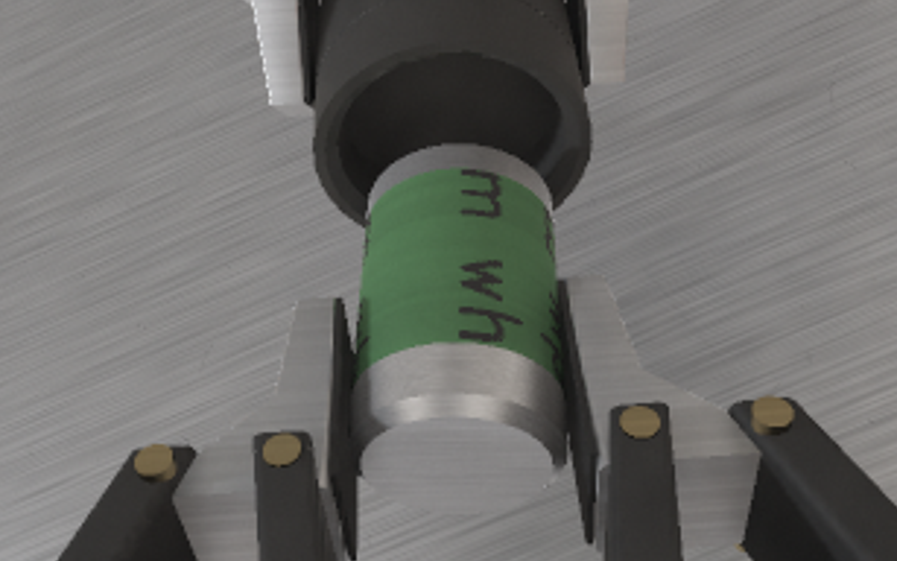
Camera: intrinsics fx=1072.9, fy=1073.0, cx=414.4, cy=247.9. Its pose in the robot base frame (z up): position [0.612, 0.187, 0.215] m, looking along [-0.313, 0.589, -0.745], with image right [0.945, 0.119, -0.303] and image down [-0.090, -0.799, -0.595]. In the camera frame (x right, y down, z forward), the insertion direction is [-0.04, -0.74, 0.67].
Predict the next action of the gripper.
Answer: Swing the gripped component's back end 4° right, pivoting on its leading end. Shift the gripped component 8 mm towards the camera. Then slide it straight in.
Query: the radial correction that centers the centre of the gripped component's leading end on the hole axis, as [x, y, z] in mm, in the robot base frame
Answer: [1.2, 0.6, 8.0]
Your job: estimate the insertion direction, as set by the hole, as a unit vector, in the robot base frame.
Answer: [-0.18, 0.98, -0.05]
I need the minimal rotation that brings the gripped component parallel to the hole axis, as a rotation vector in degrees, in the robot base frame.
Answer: [1, 0, 4]
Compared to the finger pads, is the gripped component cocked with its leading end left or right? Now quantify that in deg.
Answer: right, 4°
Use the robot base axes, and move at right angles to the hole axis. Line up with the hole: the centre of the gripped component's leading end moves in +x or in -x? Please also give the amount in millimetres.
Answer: +x, 1 mm
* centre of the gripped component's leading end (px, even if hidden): [459, 202]
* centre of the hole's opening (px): [452, 154]
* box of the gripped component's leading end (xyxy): [381, 144, 537, 253]
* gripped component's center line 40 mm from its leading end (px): [457, 418]
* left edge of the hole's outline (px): [339, 164]
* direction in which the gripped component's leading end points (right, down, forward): [0.04, -0.75, 0.66]
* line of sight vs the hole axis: 43°
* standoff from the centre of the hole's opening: 2 mm
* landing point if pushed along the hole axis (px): [458, 191]
